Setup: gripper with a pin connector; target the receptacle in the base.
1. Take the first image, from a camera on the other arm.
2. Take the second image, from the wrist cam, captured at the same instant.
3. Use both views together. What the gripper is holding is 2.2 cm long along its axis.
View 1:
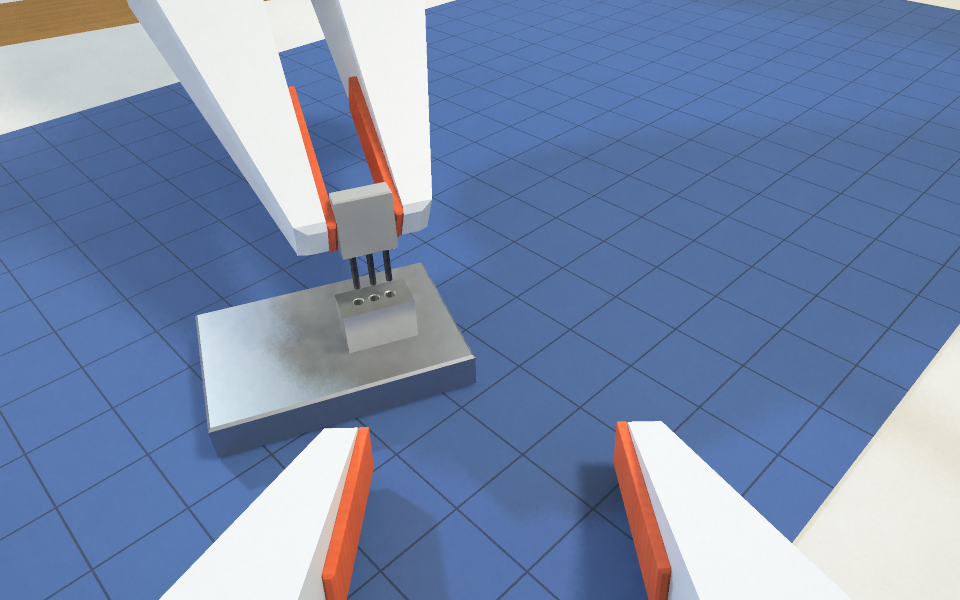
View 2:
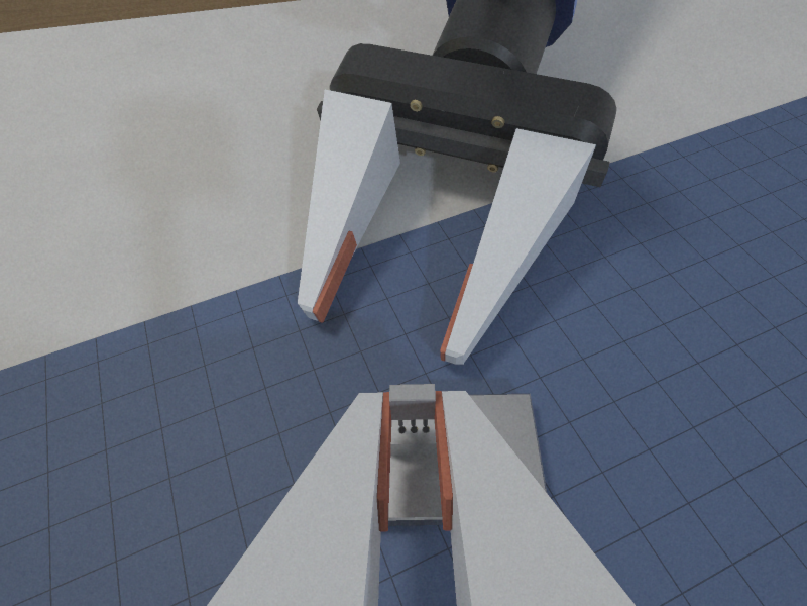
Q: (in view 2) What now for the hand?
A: It's lined up and straight, so slide it straight in.
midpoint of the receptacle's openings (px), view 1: [374, 297]
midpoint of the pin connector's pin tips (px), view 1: [373, 283]
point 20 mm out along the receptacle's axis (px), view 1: [362, 218]
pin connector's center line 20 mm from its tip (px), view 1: [361, 201]
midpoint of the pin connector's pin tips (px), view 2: [413, 424]
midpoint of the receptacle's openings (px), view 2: [414, 429]
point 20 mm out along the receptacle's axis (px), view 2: [413, 401]
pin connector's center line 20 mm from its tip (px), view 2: [412, 395]
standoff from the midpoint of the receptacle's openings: 3.9 mm
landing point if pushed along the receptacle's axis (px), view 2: [413, 429]
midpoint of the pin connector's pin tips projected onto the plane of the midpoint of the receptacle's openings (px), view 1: [375, 297]
